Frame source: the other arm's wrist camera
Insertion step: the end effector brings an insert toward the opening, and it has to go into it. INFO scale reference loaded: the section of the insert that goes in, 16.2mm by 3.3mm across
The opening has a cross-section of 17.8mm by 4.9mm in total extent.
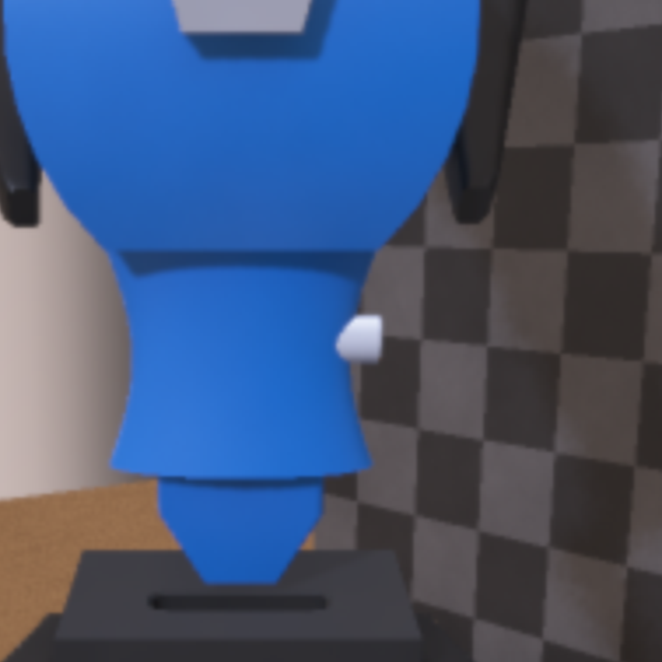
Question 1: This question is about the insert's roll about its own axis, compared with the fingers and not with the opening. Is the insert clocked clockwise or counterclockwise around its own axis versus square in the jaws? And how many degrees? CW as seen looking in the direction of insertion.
4° clockwise
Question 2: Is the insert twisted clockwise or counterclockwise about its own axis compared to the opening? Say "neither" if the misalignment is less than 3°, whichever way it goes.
neither
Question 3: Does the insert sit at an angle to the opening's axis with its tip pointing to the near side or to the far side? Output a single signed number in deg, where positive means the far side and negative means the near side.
0
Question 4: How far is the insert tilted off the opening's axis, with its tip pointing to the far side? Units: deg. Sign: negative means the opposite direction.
0
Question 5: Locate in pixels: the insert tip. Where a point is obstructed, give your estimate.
[241, 580]
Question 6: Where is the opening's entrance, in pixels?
[239, 600]
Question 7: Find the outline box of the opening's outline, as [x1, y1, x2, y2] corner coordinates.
[151, 591, 328, 609]
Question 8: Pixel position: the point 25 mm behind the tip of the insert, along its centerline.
[241, 331]
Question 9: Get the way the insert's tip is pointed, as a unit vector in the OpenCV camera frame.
[0.00, 0.93, 0.36]
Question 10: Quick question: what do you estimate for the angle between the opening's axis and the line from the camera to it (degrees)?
69
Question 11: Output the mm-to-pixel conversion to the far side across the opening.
3.6
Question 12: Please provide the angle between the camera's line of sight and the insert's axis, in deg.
70
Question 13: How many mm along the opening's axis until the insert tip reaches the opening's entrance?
1.5 mm
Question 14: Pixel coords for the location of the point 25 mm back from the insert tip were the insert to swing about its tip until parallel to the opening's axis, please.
[241, 331]
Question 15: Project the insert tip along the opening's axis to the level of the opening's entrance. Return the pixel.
[241, 593]
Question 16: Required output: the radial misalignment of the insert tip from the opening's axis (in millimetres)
1.7
